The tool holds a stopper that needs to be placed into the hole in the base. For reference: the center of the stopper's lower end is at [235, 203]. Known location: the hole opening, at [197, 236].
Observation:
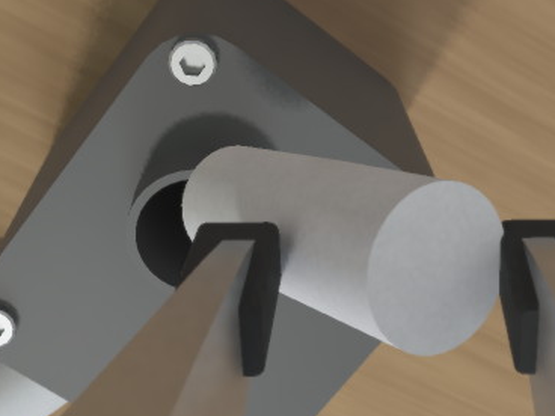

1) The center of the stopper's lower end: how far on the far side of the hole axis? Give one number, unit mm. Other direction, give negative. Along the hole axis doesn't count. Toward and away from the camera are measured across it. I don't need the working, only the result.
-11.0
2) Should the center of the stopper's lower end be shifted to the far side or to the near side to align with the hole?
far side
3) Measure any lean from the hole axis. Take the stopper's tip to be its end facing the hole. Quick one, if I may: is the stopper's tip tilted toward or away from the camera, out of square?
Away
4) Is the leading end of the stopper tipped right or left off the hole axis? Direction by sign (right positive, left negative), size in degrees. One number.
-28
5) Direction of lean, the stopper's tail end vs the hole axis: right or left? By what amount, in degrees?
28° right
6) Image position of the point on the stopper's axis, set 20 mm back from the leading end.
[318, 230]
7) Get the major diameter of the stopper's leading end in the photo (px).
116
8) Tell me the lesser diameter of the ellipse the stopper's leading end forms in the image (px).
101
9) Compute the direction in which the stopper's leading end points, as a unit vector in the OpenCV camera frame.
[-0.59, -0.18, 0.79]
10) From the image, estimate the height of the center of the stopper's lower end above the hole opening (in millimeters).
14.1
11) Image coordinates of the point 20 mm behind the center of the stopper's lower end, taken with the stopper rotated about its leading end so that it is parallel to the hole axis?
[232, 267]
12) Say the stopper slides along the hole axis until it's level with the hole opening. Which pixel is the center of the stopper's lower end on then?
[236, 167]
